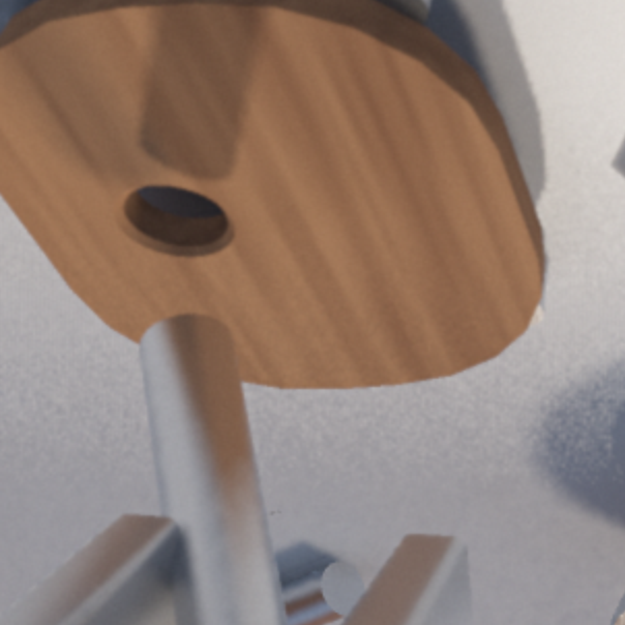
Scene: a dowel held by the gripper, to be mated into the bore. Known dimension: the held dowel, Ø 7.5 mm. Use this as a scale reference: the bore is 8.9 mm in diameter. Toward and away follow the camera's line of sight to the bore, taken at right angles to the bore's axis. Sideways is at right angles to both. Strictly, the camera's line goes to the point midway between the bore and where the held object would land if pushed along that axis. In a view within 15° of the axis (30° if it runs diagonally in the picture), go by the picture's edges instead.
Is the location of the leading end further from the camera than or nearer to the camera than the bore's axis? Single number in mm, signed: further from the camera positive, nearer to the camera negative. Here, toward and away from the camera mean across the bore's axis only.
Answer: 0
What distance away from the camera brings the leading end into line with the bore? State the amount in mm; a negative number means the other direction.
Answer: 0
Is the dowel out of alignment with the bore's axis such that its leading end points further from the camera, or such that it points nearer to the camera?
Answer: Further
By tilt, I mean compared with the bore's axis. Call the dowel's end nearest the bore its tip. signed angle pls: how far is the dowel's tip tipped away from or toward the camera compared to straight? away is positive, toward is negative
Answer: +16°
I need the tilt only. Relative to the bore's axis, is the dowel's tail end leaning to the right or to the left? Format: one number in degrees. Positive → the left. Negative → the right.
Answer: -15
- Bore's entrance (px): (174, 222)
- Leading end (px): (186, 345)
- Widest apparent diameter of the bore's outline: 107 px
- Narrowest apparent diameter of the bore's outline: 59 px
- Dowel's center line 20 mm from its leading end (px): (213, 510)
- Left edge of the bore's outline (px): (121, 209)
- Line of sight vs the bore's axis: 52 degrees
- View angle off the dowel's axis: 42 degrees
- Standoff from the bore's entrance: 13 mm
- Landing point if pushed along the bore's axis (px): (218, 235)
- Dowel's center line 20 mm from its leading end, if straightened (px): (129, 546)
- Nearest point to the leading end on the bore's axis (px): (140, 333)
